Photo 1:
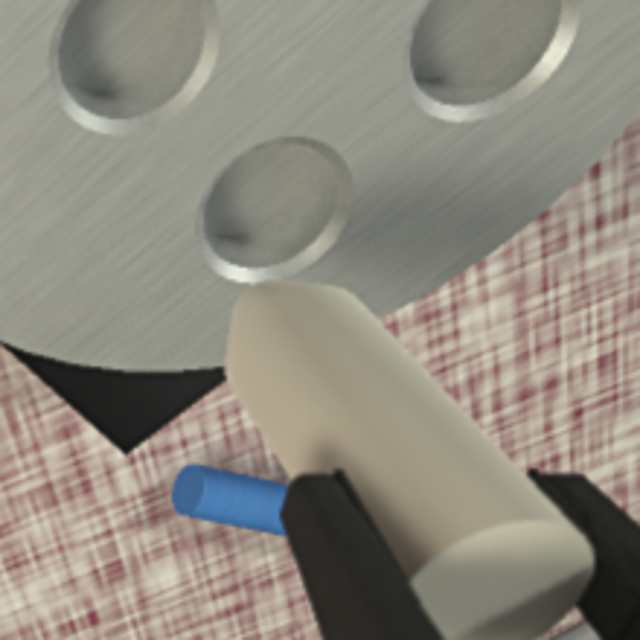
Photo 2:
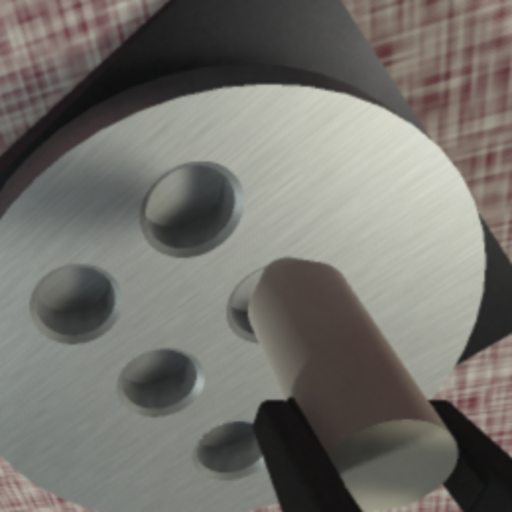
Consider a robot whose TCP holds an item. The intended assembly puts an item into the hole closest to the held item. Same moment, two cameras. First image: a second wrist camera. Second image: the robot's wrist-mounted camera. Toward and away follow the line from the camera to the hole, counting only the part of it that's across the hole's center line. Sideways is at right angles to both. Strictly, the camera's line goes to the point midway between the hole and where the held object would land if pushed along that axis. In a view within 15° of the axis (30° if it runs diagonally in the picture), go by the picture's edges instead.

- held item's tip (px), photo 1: [264, 308]
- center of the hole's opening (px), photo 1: [273, 212]
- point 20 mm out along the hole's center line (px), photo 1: [314, 262]
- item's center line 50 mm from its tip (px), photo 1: [419, 503]
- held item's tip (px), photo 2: [282, 276]
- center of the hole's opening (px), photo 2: [191, 211]
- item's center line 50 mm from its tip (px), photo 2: [353, 406]
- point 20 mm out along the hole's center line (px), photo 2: [207, 243]
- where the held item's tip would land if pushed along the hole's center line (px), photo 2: [242, 213]
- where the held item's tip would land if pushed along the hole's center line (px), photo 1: [196, 212]
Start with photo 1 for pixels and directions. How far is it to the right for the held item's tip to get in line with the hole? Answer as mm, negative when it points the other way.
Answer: 10
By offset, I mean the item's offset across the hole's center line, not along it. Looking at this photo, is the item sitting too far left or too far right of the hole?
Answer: It's sitting too far left.
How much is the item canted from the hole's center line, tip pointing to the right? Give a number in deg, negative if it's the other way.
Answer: -2
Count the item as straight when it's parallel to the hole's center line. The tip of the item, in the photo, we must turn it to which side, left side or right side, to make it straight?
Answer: right
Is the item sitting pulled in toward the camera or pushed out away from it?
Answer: Pulled in toward the camera, 10 mm.
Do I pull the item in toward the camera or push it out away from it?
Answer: Push it out away from the camera, 10 mm.
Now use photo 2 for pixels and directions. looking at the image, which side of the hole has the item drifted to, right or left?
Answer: right
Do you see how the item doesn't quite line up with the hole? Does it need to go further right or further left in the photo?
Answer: It needs to go further left.
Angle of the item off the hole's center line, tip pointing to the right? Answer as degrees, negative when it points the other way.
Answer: 2
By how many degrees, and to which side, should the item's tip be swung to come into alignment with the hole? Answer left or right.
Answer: 2 degrees, left
